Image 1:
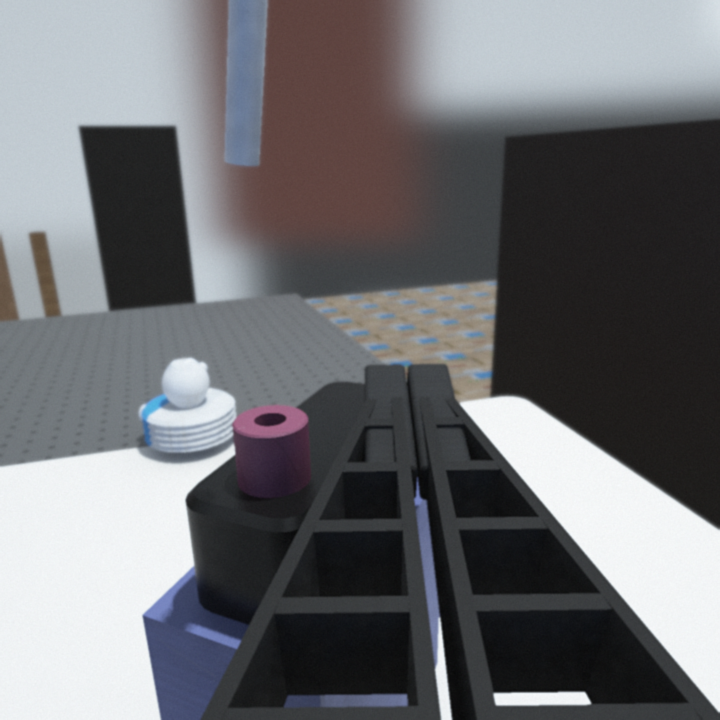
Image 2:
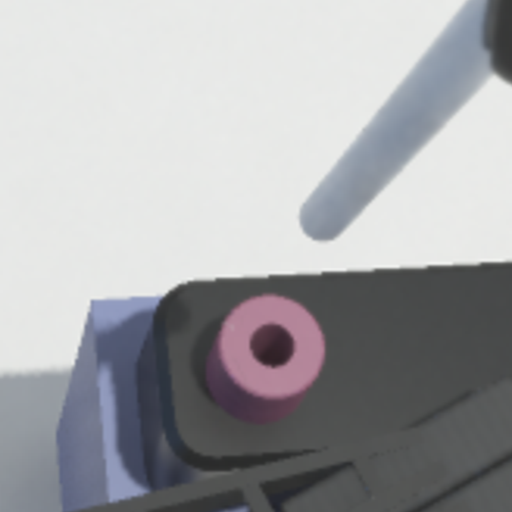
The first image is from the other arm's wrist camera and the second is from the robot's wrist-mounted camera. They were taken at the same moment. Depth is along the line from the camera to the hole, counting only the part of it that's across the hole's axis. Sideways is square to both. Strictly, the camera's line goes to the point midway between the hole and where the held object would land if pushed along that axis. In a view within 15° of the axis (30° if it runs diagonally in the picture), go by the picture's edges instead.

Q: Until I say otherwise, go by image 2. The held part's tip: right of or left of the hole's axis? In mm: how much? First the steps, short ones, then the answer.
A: Bottom at (322, 218), hole at (272, 345)
Gap along the axis ≈ 50.4 mm
Pushed straight in, it lands at (257, 343)
Its miss has a component of 13.8 px left
Scale that way ≈ 6.91 px/mm
Offset = 13.8 / 6.91 = 2.0 mm
Final answer: Left, 2.0 mm
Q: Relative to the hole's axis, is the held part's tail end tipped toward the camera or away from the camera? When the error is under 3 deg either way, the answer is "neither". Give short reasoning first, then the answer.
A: If it were straight, the held part would be seen about 24° from end-on
It's seen about 14° from end-on
Its tail end leans 24 - 14 = 10° toward the camera, so its bottom points away from the camera
Final answer: Toward
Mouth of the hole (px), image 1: (270, 419)
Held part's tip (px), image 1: (241, 163)
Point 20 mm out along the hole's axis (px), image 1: (263, 326)
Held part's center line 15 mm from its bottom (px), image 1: (245, 68)
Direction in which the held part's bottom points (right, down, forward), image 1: [-0.13, 0.90, 0.42]
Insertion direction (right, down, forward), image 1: [0.02, 0.95, 0.32]
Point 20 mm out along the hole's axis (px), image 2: (296, 300)
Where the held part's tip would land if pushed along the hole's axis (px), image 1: (263, 423)
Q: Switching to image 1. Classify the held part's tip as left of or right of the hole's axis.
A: Left
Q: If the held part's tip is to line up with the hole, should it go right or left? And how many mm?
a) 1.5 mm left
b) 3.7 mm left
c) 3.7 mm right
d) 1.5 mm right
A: d
